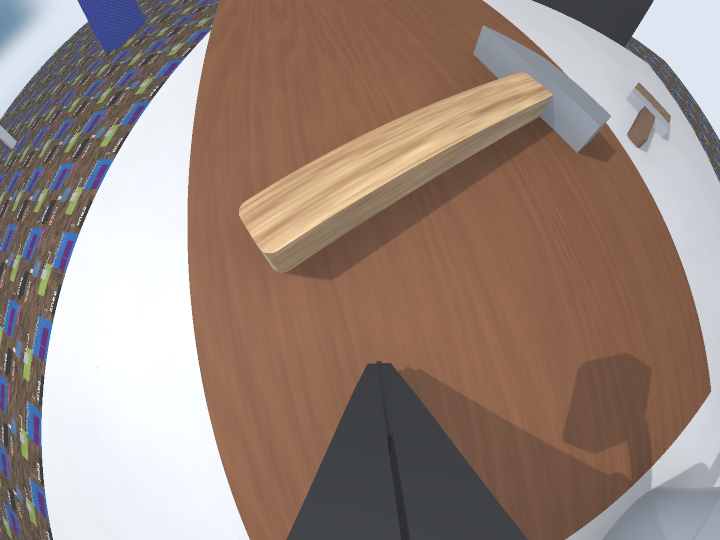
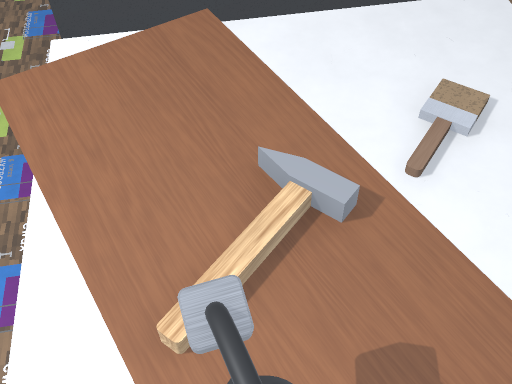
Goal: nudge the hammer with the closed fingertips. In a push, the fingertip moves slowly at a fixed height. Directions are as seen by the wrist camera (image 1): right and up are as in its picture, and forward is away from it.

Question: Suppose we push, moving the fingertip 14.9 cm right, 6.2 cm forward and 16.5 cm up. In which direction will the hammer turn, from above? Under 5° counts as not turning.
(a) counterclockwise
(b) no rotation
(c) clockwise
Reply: a

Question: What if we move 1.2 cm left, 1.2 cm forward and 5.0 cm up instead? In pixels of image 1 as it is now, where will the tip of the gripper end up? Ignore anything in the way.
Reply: [346, 245]

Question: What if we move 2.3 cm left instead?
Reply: [316, 378]

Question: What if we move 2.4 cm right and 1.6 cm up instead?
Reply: [444, 335]

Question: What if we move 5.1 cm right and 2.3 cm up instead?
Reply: [509, 313]

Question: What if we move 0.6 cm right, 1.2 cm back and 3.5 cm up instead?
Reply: [400, 284]
